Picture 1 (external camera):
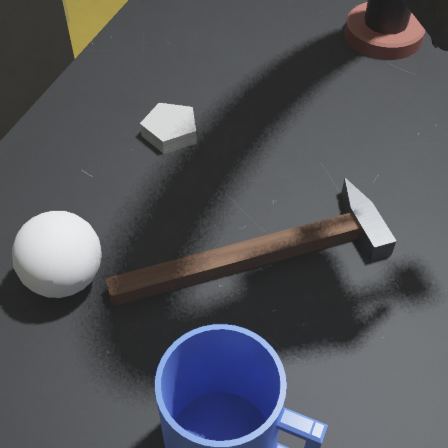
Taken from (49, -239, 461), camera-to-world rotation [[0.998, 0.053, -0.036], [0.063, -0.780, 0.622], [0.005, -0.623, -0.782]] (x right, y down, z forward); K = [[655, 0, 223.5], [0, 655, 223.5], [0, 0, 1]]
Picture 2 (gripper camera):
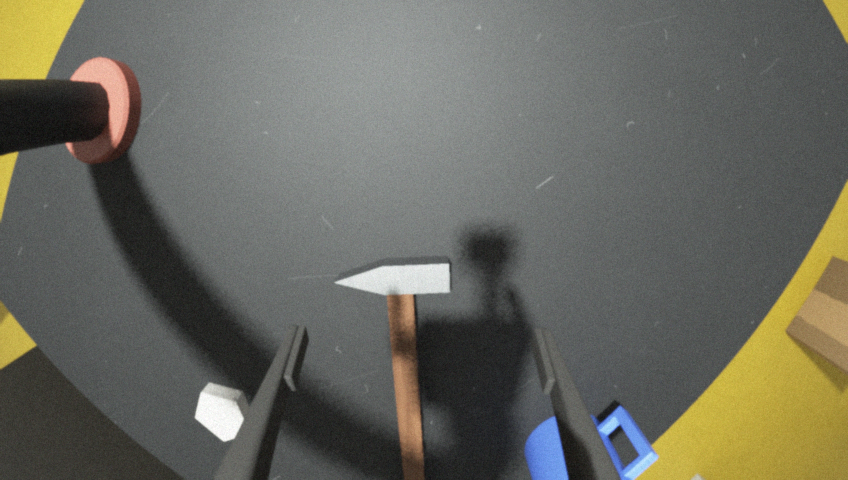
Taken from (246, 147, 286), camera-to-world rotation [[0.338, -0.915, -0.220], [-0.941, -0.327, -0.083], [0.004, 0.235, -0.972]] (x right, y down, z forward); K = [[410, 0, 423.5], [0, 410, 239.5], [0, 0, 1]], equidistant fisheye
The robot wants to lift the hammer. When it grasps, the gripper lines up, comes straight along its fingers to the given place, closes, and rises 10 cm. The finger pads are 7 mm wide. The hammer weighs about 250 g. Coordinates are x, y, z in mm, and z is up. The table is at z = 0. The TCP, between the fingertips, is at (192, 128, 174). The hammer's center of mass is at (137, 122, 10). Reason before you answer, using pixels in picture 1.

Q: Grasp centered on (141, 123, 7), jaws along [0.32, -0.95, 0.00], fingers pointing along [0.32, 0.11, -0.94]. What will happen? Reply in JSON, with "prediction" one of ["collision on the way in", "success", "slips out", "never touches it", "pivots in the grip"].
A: Open fingertips: (336, 200) and (366, 261)
Their height above the table: 7 mm
Way in: clear.
The fingers overlap it by 10 mm from their tips.
Width at the pads: 18 mm
Once gripped, the pads press on it head-on.
Weight: about 250 g
Center of mass: (346, 228)
The pads can hold that.
Answer: {"prediction": "success"}
